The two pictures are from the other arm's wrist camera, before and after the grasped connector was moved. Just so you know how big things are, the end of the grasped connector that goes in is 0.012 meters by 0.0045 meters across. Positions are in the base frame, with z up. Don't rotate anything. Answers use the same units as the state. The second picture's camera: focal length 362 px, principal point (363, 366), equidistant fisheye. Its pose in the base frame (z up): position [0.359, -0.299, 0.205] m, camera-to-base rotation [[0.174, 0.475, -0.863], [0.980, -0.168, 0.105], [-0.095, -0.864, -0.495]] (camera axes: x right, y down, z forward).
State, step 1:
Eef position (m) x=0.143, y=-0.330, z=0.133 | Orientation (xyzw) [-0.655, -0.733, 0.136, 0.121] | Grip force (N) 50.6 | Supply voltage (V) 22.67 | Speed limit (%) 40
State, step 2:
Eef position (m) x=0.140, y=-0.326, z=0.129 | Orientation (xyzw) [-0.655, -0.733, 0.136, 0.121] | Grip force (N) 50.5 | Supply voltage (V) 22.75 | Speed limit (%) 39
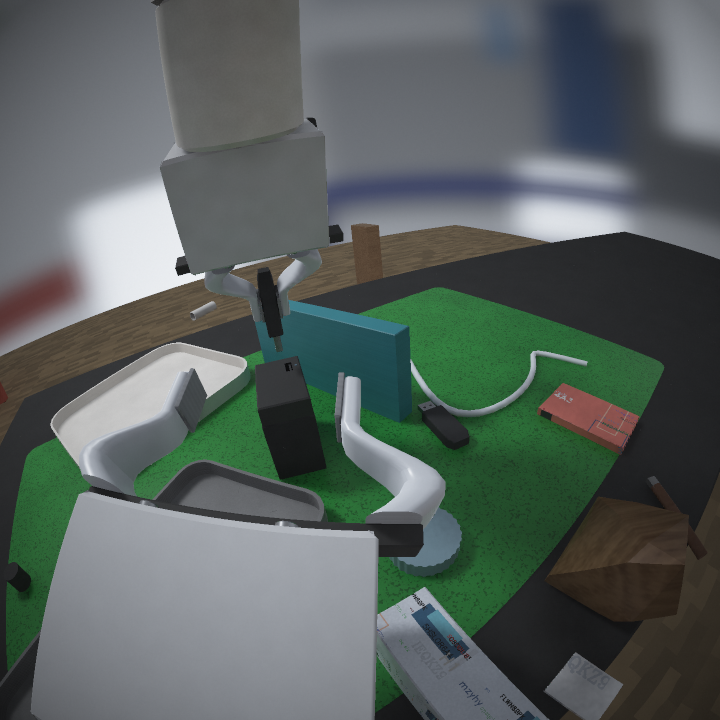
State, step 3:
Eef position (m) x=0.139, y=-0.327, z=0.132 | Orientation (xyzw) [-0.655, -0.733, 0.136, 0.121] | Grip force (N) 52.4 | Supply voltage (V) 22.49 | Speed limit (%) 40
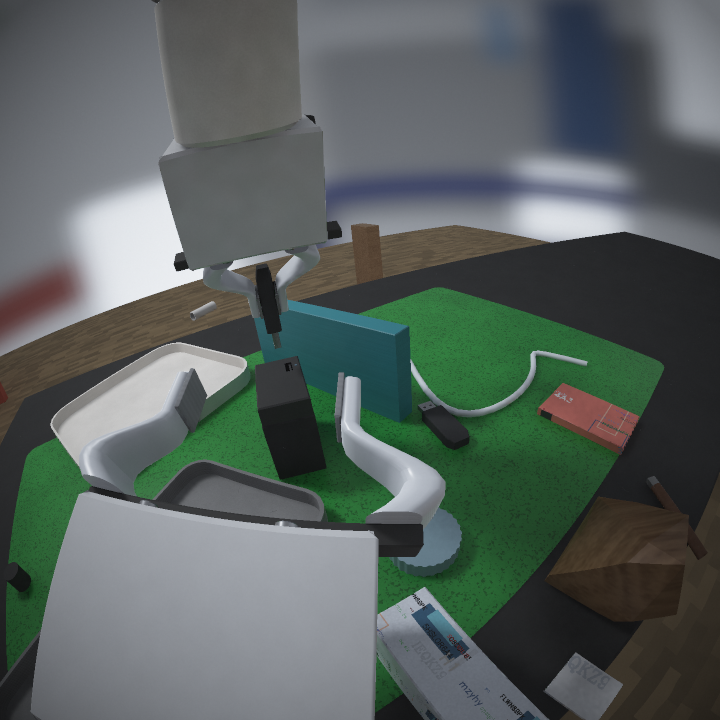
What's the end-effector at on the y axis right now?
-0.327
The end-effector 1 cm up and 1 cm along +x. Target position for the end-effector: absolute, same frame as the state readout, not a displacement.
x=0.149, y=-0.327, z=0.142
